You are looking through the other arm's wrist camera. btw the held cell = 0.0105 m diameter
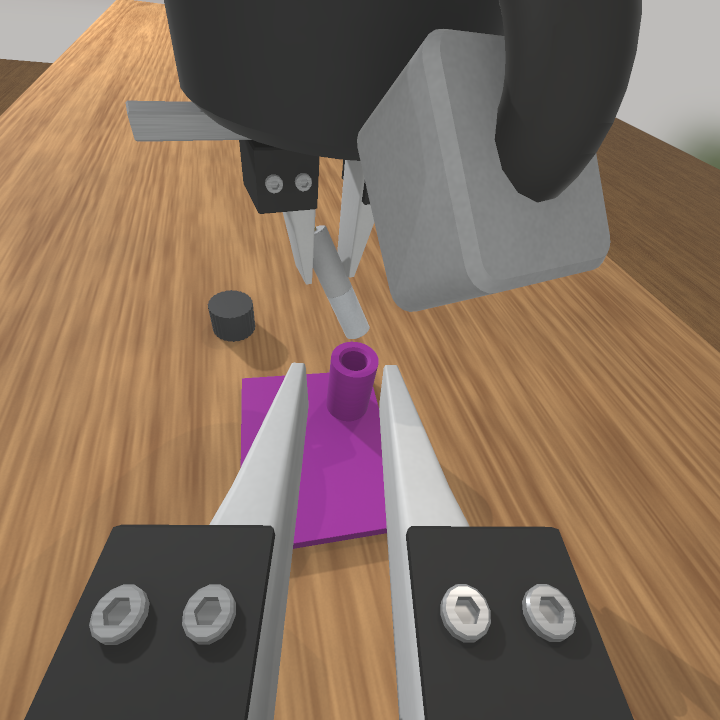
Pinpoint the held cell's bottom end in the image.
[357, 332]
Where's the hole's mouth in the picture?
[355, 358]
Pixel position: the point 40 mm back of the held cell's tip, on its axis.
[316, 242]
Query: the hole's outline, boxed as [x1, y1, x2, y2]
[341, 349, 368, 369]
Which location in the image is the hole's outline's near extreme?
[353, 368]
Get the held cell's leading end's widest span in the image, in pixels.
24 px
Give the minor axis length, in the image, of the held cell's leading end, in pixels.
12 px
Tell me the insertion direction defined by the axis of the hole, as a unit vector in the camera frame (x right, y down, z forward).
[-0.13, 0.66, 0.74]
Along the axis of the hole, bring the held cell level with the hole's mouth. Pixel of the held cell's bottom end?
[354, 354]
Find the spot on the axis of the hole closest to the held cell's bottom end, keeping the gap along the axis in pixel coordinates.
[358, 336]
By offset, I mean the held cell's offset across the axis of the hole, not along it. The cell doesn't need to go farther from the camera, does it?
No, it doesn't.
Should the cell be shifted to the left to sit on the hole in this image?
No
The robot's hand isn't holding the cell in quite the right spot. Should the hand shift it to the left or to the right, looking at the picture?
It should shift it to the right.
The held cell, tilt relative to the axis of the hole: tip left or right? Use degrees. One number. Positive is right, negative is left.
29.6
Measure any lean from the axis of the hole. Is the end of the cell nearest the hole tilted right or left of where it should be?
right
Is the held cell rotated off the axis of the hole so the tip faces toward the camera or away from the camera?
toward
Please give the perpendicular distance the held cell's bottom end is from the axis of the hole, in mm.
2.4 mm
